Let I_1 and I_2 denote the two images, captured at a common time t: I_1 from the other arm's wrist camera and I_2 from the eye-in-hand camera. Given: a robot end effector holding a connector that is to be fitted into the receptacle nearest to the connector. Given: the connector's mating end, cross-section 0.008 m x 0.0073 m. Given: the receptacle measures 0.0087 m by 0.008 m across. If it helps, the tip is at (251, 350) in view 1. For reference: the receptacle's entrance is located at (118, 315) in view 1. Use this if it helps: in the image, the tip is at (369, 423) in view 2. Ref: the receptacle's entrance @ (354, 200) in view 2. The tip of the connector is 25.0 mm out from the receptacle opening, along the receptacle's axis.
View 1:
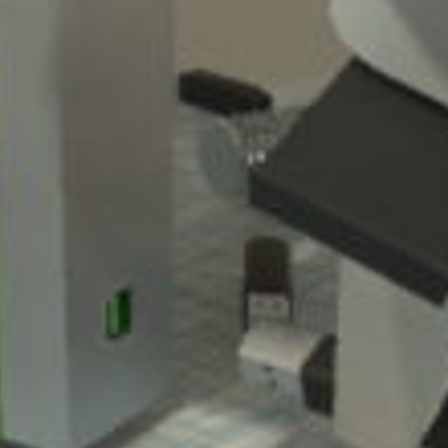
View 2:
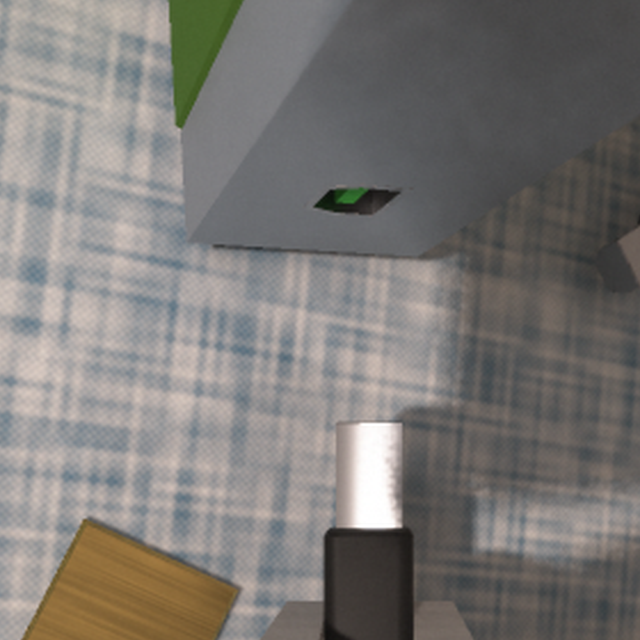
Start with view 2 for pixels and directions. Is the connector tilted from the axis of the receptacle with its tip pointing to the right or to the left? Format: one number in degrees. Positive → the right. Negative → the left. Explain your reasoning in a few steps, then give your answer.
Tip at (369, 423)
20 mm back along its center line: (369, 599)
If it were straight, that would be at (379, 599)
The difference has a component of 9.7 px to the left
At about 8.79 px/mm, that's 9.7 / 8.79 = 1.1 mm
Its rear end leans asin(1.1 / 20) = 3° that way, so its tip points to the right
Answer: 3
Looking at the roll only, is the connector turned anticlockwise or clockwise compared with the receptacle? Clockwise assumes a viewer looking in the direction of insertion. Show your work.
Across its tip, its midline runs from (337, 423) to (401, 423)
Matched to the receptacle, that would run from (339, 422) to (398, 424)
So it's rolled about 24° anticlockwise
Answer: anticlockwise
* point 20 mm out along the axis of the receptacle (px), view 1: (222, 340)
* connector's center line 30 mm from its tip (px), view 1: (418, 403)
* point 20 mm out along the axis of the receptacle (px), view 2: (364, 378)
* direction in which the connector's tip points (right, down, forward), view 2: [0.00, -1.00, -0.02]
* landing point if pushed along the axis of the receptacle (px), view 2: (357, 204)
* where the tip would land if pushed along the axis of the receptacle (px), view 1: (121, 319)
